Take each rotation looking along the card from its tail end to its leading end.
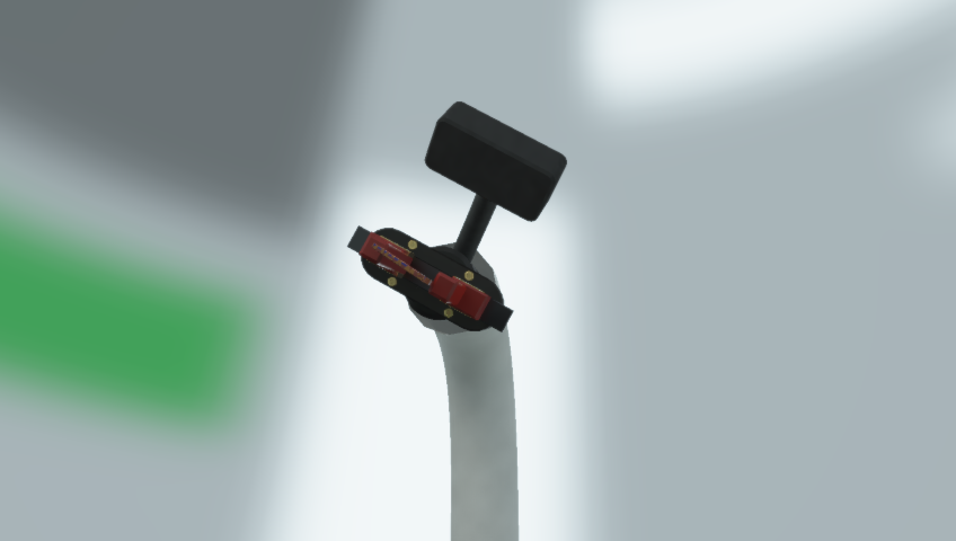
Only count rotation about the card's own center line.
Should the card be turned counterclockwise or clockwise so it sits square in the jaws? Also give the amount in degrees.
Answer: Clockwise, 5 degrees
